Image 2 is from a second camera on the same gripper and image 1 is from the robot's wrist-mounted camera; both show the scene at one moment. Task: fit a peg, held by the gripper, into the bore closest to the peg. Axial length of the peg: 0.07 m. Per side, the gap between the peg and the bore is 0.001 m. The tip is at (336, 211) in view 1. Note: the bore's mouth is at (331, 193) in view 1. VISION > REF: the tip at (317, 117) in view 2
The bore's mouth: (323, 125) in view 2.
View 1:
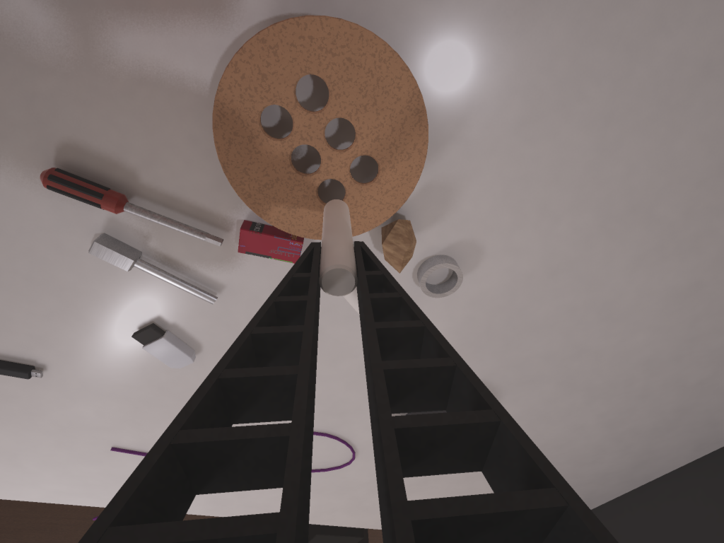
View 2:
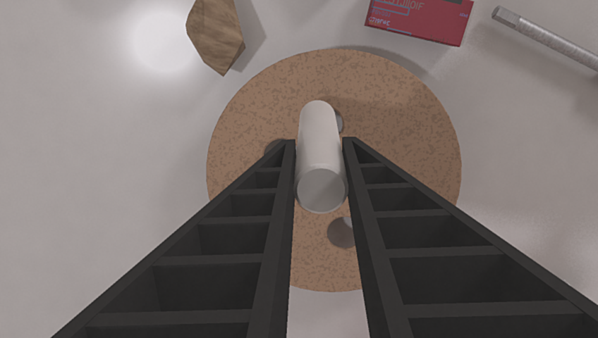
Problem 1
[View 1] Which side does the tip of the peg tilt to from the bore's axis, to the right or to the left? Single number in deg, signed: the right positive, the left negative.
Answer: +0.1

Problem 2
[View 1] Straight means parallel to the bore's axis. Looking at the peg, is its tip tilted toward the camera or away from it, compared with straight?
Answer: away

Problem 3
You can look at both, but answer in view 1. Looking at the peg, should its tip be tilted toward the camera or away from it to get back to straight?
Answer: toward

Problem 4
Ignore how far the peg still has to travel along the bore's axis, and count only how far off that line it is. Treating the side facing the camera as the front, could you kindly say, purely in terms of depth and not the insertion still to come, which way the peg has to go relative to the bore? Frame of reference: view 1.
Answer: Toward the front

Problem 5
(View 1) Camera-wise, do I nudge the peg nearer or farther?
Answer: nearer

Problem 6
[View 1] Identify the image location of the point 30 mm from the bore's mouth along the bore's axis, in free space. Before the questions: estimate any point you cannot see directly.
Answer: (331, 217)

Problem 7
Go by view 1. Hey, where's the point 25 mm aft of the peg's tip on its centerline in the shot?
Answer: (337, 229)

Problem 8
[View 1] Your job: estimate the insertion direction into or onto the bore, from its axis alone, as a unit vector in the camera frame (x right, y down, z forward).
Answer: [-0.08, -0.58, 0.81]

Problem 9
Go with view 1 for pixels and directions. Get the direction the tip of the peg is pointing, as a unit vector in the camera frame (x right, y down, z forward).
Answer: [-0.09, -0.51, 0.86]

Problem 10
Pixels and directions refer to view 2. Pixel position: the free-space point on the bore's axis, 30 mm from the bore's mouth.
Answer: (325, 142)

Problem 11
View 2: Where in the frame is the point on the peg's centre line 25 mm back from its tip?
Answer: (318, 136)

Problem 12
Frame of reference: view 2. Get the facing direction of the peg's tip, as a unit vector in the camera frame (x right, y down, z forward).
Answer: [0.03, -0.36, 0.93]

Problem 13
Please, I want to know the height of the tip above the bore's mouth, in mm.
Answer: 11.1 mm

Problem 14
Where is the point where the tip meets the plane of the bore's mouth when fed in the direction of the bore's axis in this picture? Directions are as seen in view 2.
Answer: (317, 112)

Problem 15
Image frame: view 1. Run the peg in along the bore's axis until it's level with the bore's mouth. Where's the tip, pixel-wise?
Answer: (336, 202)

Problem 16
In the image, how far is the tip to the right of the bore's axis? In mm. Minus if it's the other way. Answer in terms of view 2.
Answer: -2.7

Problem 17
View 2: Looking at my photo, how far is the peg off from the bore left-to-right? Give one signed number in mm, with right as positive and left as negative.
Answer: -2.7 mm
